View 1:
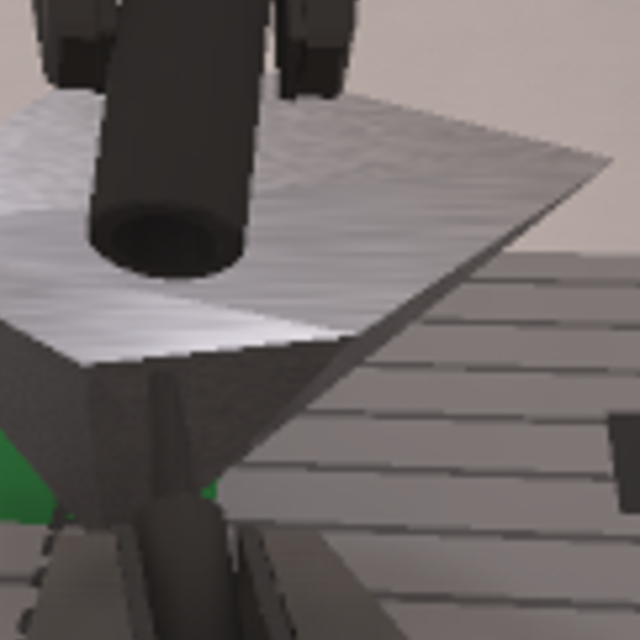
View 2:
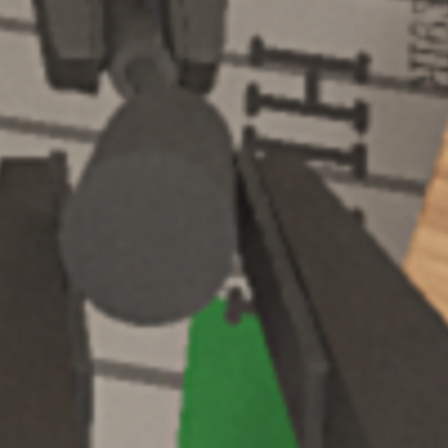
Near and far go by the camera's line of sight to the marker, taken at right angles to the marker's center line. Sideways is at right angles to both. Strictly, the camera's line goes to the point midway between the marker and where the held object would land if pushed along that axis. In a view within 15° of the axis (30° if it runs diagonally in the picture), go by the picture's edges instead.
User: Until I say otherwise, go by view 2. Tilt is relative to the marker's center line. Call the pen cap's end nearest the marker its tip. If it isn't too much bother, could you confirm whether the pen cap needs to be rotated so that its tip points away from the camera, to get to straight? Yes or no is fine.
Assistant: No

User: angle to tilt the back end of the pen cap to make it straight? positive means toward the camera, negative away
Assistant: -15°

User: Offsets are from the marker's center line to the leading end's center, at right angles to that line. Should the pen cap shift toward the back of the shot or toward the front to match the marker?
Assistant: Toward the back

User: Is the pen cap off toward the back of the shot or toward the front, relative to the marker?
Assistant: Toward the front

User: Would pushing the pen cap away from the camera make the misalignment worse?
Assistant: No

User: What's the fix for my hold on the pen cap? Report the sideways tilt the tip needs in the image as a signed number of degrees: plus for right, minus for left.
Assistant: -4°

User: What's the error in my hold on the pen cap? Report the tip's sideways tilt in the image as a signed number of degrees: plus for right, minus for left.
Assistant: 4°

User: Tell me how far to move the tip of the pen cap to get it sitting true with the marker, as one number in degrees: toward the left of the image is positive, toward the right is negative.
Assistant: 4°

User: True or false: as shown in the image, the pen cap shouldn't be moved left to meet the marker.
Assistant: True
